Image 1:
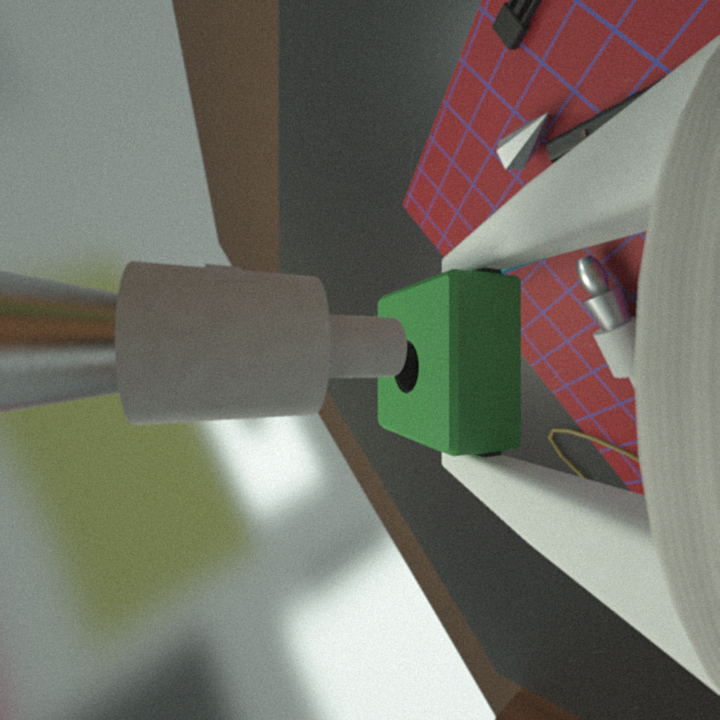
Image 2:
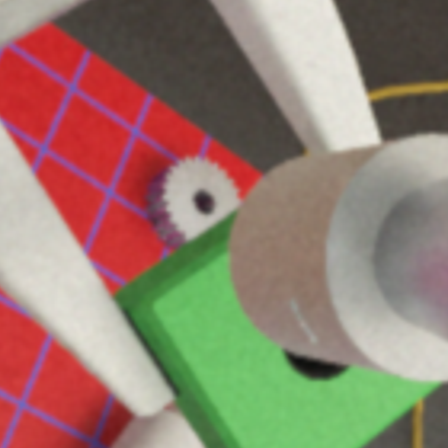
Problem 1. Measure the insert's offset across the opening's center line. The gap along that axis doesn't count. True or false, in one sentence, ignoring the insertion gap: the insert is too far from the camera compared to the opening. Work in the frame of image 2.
False, it is not too far from the camera.

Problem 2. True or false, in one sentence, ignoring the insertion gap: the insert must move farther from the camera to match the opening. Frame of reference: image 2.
True, it must move farther from the camera.

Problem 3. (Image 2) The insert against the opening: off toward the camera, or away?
toward the camera

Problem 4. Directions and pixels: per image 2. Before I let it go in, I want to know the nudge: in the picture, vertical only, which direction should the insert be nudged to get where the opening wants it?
Down

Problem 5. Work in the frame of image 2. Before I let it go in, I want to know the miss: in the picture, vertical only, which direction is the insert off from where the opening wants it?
Up
